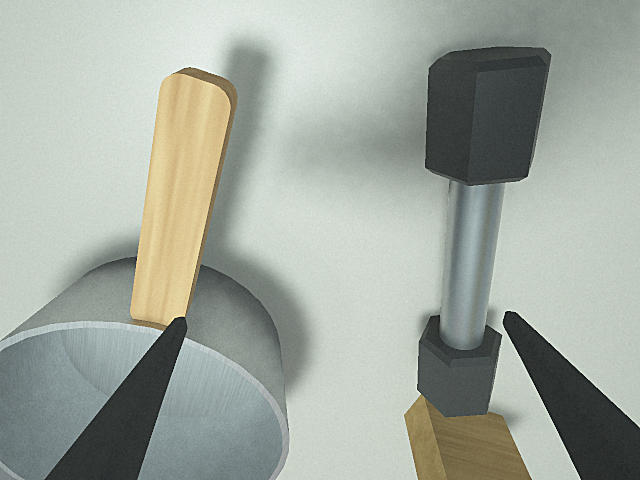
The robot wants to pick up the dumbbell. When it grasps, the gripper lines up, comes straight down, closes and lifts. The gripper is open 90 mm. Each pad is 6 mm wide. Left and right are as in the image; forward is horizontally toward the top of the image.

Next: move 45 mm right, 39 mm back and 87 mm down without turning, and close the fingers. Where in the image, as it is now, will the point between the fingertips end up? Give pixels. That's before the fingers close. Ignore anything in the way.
[417, 263]

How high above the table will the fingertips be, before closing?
17 mm

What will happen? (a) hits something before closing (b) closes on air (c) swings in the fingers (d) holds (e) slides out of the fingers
d
